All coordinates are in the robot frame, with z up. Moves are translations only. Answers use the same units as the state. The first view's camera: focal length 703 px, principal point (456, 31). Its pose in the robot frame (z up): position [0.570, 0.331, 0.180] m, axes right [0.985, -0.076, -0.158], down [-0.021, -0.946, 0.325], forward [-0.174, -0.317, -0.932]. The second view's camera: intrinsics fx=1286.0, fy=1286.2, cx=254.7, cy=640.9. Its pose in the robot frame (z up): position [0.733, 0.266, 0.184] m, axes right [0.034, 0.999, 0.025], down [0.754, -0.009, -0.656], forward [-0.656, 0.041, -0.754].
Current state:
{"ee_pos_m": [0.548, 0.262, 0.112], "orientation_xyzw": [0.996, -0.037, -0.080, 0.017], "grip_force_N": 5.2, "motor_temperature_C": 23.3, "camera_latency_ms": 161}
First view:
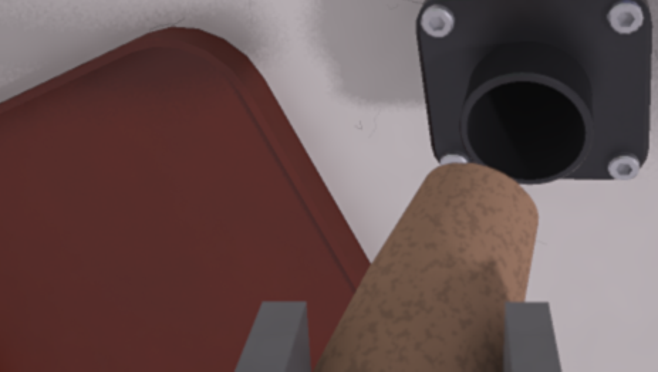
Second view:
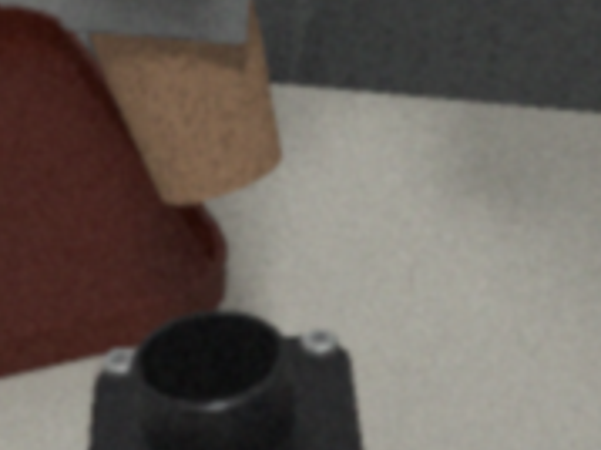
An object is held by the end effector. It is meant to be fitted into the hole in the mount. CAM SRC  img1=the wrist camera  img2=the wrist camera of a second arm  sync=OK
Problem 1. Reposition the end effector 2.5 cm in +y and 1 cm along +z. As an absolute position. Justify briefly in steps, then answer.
Now at [0.548, 0.262, 0.112]
Move by [0.000, 0.025, 0.010]
x: 0.548 + 0.000 = 0.548
y: 0.262 + 0.025 = 0.287
z: 0.112 + 0.010 = 0.122
=> [0.548, 0.287, 0.122]
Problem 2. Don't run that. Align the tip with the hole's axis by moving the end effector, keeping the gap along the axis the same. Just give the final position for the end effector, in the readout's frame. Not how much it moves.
[0.553, 0.256, 0.111]
